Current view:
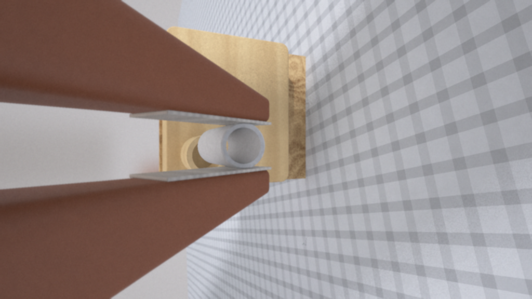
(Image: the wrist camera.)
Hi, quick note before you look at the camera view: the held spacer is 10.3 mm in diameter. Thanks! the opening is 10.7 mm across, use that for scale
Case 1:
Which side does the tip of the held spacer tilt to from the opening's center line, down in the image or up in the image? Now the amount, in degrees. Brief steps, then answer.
Tip at (215, 146)
20 mm back along its center line: (236, 145)
If it were straight, that would be at (236, 146)
The difference has a component of 0.5 px up in the image
At about 4.25 px/mm, that's 0.5 / 4.25 = 0.1 mm
Its back end leans asin(0.1 / 20) = 0° that way
Answer: 0°

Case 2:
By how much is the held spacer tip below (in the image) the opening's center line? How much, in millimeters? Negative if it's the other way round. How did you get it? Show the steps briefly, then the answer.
Tip at (215, 146), opening at (207, 155)
Gap along the axis ≈ 16.1 mm
Pushed straight in, it lands at (203, 146)
Its miss has a component of 9.3 px up in the image
Scale that way ≈ 2.88 px/mm
Offset = 9.3 / 2.88 = 3.2 mm
Answer: -3.2

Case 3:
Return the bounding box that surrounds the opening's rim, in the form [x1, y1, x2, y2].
[192, 140, 222, 170]

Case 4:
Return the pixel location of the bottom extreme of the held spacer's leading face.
(215, 163)

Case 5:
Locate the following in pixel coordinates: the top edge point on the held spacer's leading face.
(215, 128)

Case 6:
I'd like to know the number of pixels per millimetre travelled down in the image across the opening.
2.9
